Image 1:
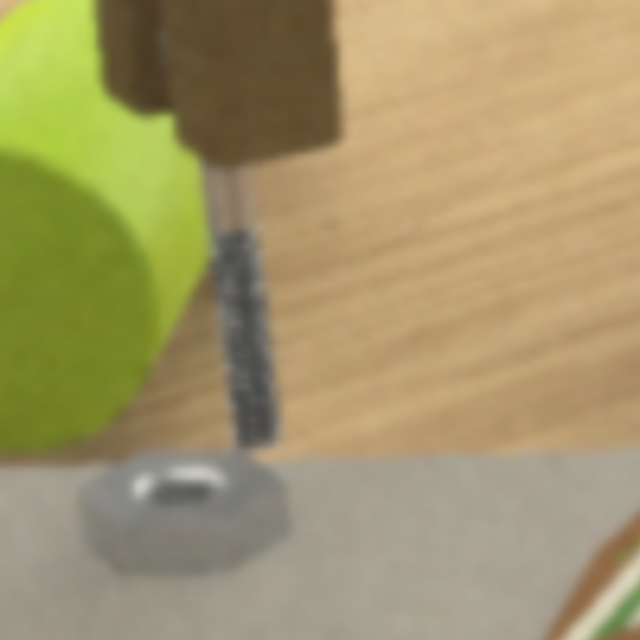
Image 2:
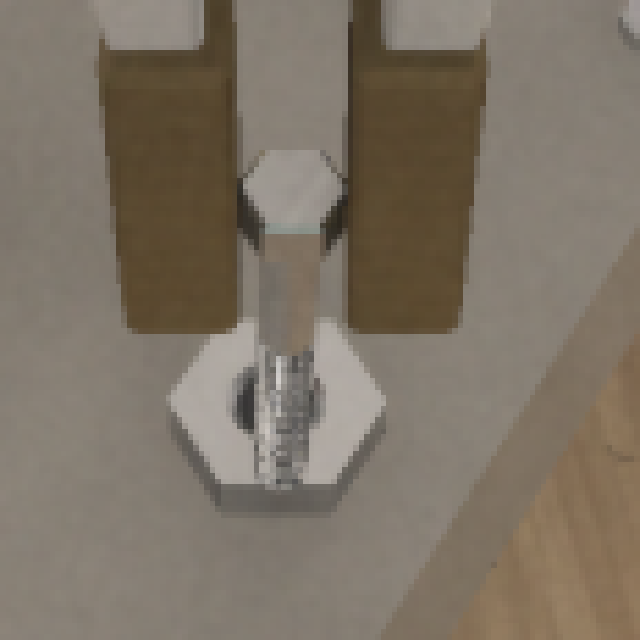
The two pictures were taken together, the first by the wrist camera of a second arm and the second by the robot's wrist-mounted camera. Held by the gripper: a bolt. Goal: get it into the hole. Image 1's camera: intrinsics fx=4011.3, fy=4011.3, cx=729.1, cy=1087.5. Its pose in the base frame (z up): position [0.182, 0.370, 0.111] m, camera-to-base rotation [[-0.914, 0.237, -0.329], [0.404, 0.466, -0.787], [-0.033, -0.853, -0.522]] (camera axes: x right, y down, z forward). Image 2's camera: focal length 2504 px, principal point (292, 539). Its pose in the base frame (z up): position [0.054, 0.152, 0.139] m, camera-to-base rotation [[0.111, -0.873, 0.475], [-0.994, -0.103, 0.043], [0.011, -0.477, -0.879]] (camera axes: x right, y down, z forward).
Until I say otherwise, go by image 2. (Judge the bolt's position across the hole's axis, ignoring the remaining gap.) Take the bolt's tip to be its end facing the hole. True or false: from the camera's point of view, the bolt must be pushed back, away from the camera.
True
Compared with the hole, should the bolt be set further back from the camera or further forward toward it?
Further back
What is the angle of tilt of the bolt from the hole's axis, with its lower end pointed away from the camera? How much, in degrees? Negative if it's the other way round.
-0.7
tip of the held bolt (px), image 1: (258, 441)
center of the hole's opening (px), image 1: (180, 486)
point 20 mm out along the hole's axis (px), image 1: (142, 146)
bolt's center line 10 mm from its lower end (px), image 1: (238, 275)
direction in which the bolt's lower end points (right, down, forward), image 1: [0.05, 0.86, 0.51]
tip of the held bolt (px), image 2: (280, 468)
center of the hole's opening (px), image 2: (277, 400)
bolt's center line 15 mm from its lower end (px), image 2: (287, 308)
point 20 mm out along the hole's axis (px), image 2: (279, 179)
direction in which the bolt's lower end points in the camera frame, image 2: [-0.03, 0.49, 0.87]
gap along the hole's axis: 1.4 mm
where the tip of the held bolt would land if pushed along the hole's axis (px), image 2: (280, 482)
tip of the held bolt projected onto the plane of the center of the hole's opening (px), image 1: (260, 465)
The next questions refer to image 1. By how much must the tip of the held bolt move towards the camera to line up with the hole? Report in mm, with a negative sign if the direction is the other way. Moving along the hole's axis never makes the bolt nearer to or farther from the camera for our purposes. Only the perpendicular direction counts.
2.1
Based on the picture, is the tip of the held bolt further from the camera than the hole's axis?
yes
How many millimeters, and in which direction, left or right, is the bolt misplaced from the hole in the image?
4.7 mm, right
